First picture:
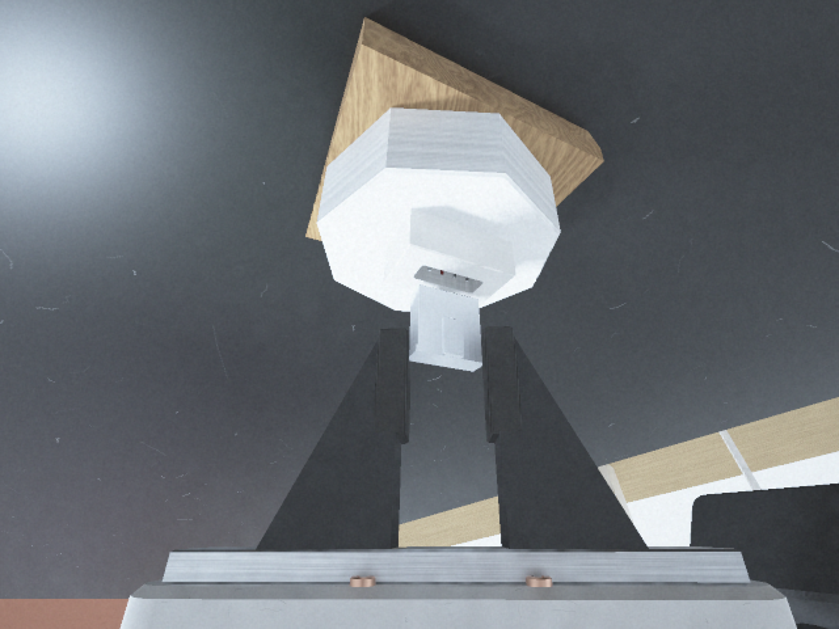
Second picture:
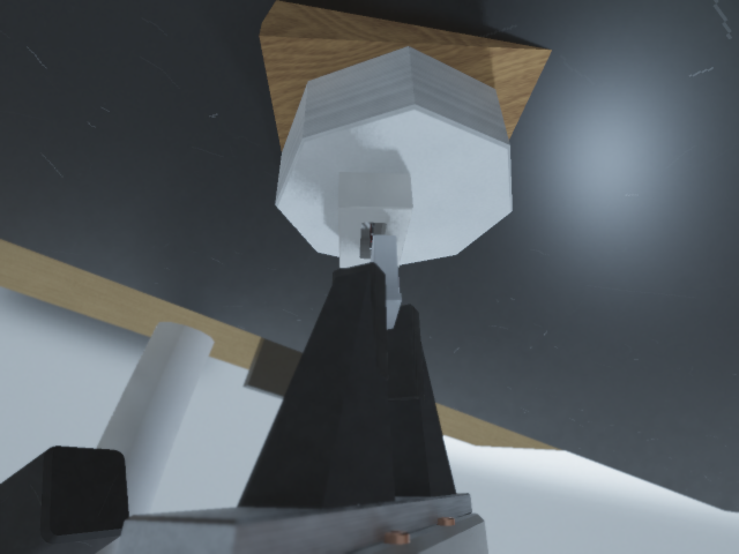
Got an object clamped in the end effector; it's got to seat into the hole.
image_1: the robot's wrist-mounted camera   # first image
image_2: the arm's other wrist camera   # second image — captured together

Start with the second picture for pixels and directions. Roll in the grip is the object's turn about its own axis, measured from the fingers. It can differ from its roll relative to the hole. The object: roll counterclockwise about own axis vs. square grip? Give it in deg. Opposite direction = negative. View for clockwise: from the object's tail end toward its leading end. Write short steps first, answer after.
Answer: Across its leading end, its midline runs from (371, 252) to (392, 253)
Square in the fingers, that would run from (372, 255) to (392, 250)
So it's rolled about 28° clockwise
=> -28
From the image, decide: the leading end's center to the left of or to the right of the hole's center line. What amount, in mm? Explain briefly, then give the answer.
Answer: Leading end at (382, 253), hole at (372, 242)
Gap along the axis ≈ 4.1 mm
Pushed straight in, it lands at (381, 241)
Its miss has a component of 9.6 px right
Scale that way ≈ 3.21 px/mm
Offset = 9.6 / 3.21 = 3.0 mm
=> 3.0 mm right
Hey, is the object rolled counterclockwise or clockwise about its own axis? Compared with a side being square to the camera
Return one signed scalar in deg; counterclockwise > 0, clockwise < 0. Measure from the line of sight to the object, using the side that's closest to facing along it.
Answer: -6
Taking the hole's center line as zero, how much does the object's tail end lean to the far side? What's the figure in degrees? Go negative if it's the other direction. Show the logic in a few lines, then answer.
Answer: If it were straight, the object would be seen about 58° from end-on
It's seen about 58° from end-on
Its tail end leans 58 - 58 = 0°
=> 0
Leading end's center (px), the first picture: (445, 296)
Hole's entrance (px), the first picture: (448, 280)
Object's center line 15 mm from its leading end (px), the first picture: (445, 342)
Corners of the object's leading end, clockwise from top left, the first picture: (419, 283), (479, 298), (468, 308), (410, 294)
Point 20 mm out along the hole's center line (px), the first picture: (449, 341)
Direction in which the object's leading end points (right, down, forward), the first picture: [0.00, -0.89, 0.46]
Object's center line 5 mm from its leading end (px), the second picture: (382, 267)
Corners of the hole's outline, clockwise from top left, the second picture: (361, 222), (386, 222), (381, 259), (359, 258)
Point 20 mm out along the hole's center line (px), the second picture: (373, 300)
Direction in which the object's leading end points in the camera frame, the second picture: [-0.01, -0.88, 0.48]
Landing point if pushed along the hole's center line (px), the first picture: (444, 285)
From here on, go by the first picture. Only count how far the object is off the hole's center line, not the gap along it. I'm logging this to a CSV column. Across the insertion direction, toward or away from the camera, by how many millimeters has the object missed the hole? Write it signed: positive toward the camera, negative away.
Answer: -2.8
